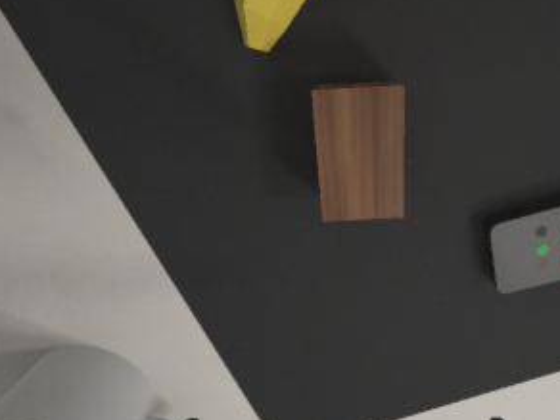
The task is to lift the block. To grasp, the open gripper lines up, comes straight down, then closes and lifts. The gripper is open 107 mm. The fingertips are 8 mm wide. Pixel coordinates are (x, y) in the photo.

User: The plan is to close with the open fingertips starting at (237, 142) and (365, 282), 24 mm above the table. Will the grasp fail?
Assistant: Yes
